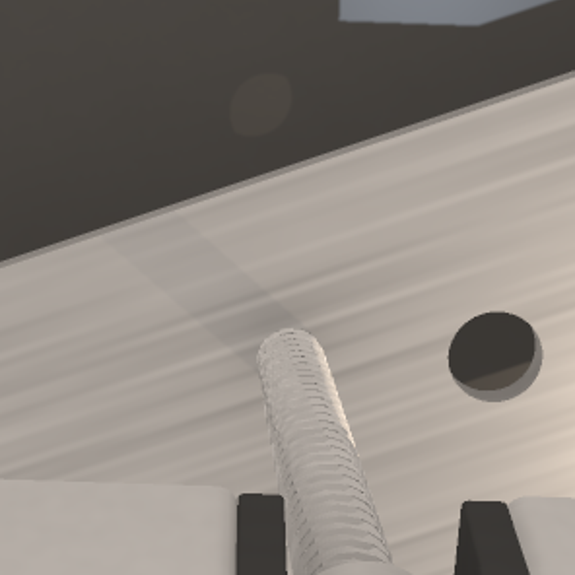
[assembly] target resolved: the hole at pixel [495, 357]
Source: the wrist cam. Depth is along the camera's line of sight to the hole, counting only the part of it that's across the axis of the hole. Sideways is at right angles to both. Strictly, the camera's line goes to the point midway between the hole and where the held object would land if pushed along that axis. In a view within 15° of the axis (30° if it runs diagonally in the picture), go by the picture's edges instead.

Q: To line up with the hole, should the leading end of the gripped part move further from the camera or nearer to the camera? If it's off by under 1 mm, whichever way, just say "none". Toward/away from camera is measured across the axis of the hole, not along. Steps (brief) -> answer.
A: Tip at [290, 358], hole at [495, 357]
Gap along the axis ≈ 0.2 mm
Pushed straight in, it lands at [290, 357]
Its miss has a component of 69.4 px nearer to the camera
Scale that way ≈ 16.37 px/mm
Offset = 69.4 / 16.37 = 4.2 mm
Final answer: further
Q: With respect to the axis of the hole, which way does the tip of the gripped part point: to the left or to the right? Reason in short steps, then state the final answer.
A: Tip at [290, 358]
20 mm back along its center line: [335, 537]
If it were straight, that would be at [314, 536]
The difference has a component of 18.9 px to the right
At about 24.24 px/mm, that's 18.9 / 24.24 = 0.8 mm
Its rear end leans asin(0.8 / 20) = 2° that way, so its tip points to the left
Final answer: left
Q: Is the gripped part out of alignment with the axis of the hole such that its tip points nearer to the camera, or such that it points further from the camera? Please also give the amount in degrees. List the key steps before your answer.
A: If it were straight, the gripped part would be seen about 21° from end-on
It's seen about 22° from end-on
Its rear end leans 22 - 21 = 1° further from the camera, so its tip points nearer to the camera
Final answer: nearer, 1°
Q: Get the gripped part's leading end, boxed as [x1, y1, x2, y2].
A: [257, 326, 323, 390]
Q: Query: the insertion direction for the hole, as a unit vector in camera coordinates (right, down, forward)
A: [-0.02, -0.16, 0.99]
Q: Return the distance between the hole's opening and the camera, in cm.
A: 7.2 cm
